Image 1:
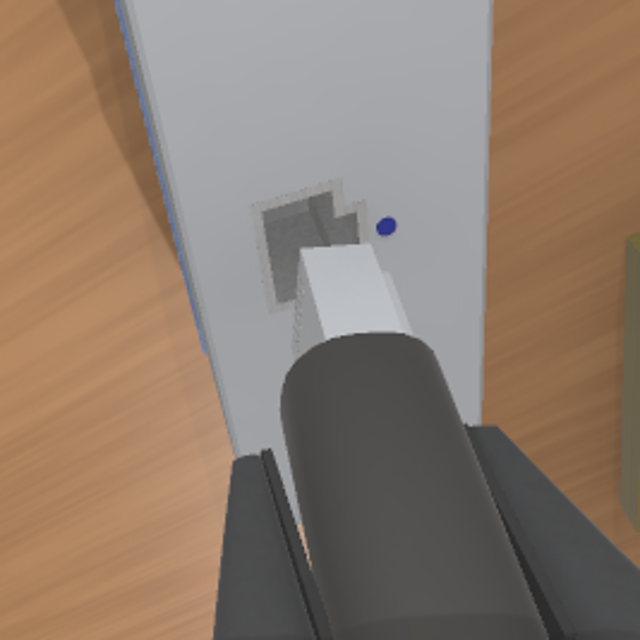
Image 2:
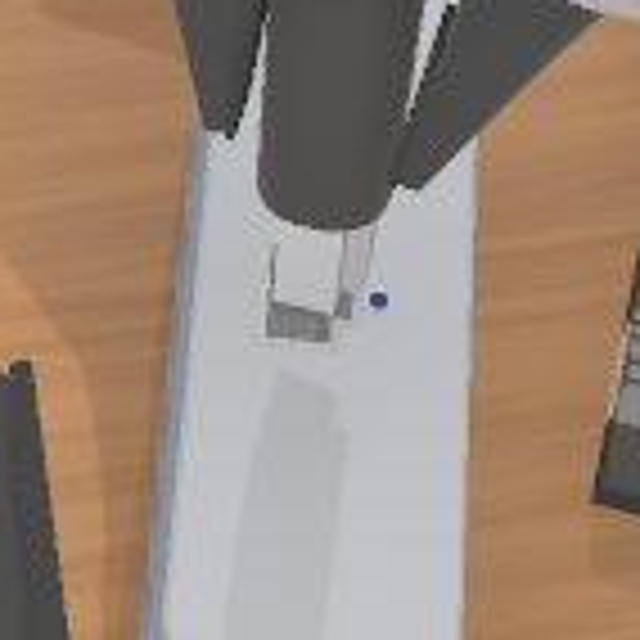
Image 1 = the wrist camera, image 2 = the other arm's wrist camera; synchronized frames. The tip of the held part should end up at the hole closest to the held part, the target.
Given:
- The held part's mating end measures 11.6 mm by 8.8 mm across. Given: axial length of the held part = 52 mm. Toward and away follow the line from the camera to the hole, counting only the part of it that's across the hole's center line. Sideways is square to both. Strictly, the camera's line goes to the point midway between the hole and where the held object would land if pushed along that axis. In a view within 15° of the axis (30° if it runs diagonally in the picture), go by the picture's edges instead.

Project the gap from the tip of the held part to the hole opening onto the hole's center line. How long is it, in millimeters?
7 mm
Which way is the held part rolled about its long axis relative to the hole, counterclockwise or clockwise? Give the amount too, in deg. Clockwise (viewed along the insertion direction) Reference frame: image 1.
clockwise, 11.7°
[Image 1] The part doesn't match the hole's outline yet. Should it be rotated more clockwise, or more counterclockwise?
It should be rotated more counterclockwise.
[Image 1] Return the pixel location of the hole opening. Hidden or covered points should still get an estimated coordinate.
(303,249)
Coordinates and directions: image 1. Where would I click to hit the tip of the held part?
(328,295)
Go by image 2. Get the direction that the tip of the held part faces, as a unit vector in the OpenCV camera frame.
[0.07, 0.51, 0.86]
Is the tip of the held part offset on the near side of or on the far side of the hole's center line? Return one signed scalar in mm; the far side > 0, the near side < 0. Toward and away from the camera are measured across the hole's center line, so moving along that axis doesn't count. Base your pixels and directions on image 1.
1
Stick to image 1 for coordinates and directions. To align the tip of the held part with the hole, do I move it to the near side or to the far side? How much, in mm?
near side, 1 mm
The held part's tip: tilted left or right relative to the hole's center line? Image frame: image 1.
right
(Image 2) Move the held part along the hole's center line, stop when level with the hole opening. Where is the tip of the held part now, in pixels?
(307,300)
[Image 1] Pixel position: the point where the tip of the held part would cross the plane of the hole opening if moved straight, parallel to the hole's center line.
(311,254)
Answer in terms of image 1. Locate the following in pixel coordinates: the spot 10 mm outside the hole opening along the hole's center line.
(327,308)
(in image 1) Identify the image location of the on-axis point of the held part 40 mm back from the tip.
(422,611)
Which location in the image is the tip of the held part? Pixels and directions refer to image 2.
(316,265)
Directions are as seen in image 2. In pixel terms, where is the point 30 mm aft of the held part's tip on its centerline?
(337,81)
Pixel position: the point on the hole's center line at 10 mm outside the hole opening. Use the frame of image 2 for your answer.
(313,244)
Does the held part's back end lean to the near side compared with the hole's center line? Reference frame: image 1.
yes
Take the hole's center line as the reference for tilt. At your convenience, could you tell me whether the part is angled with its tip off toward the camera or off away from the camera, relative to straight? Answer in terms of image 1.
Away
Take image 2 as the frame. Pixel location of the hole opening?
(301,293)
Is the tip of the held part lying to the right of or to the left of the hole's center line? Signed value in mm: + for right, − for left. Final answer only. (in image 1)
1
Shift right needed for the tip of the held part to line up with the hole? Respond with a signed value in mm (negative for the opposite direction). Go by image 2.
-1
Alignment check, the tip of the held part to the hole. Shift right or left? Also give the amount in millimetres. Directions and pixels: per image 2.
left, 1 mm
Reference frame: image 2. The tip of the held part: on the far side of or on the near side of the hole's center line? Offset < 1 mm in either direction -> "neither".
neither
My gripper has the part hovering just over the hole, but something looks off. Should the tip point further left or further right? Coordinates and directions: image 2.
Further left.
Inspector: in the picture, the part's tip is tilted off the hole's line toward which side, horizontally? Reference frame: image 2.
Right
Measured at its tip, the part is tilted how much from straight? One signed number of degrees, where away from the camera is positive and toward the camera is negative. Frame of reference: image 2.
-2.7°
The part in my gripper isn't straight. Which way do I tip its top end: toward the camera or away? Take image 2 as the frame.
Toward the camera.
